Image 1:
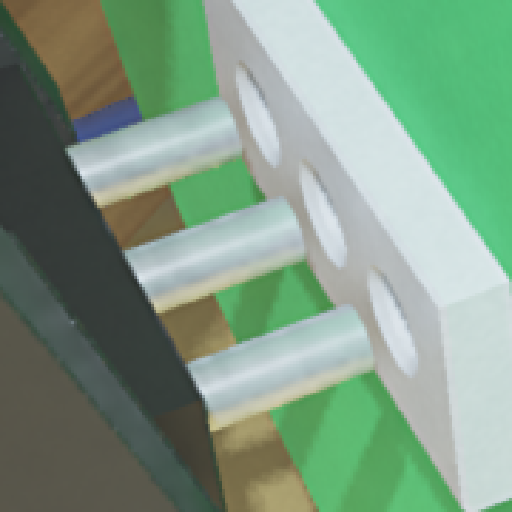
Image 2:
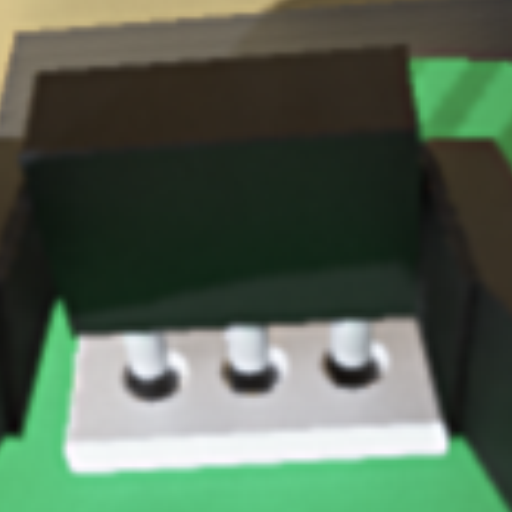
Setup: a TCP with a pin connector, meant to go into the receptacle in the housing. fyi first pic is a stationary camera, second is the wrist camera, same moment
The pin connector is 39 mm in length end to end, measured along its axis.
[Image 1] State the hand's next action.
It's lined up and straight, so slide it straight in.
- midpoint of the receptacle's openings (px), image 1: x=322, y=213
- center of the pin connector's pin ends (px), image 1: x=292, y=228
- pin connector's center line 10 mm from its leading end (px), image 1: x=155, y=277
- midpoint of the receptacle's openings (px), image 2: x=253, y=369
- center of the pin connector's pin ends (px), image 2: x=251, y=356
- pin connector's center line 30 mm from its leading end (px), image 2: x=227, y=168
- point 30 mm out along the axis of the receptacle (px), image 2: x=227, y=186
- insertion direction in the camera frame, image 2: [0.10, 0.70, 0.71]
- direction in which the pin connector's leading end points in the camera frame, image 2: [0.09, 0.70, 0.71]
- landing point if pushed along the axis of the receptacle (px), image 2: x=252, y=368
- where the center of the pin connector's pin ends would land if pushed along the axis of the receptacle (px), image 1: x=323, y=216
